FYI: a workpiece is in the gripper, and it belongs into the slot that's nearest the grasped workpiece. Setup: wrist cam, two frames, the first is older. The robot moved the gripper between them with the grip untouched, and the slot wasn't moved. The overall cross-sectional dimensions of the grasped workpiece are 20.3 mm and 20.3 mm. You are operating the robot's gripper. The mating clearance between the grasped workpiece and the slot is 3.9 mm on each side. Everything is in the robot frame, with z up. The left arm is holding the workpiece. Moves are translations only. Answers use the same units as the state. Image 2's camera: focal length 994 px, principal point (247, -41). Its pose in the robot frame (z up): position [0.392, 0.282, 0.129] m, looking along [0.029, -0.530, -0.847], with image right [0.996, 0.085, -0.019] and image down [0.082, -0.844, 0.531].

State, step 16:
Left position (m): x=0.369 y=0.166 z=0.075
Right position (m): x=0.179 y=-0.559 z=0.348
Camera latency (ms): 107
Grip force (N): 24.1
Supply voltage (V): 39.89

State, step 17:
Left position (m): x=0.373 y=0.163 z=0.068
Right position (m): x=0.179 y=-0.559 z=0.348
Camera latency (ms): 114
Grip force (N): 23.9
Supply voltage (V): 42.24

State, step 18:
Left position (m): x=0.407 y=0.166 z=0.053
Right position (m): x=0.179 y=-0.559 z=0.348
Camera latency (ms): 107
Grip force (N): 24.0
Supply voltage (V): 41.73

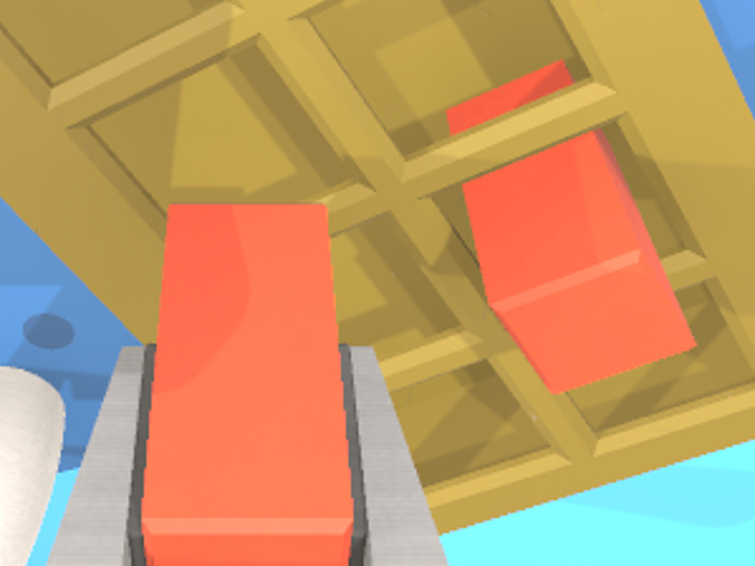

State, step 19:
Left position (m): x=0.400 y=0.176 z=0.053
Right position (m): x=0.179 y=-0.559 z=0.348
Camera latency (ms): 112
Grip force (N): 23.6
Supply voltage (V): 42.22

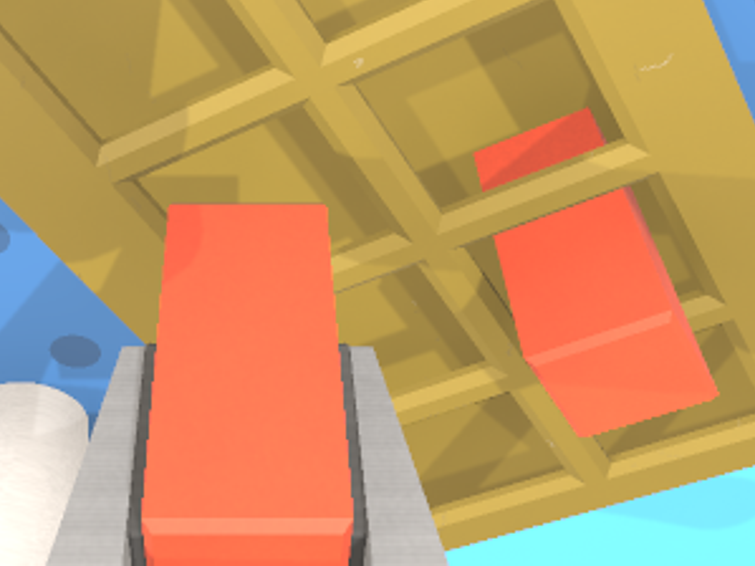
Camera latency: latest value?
112 ms

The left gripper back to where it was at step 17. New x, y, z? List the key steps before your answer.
Now at x=0.400 y=0.176 z=0.053
Move by x=-0.027 y=-0.013 z=0.015
x: 0.400 - 0.027 = 0.373
y: 0.176 - 0.013 = 0.163
z: 0.053 + 0.015 = 0.068
So: x=0.373 y=0.163 z=0.068
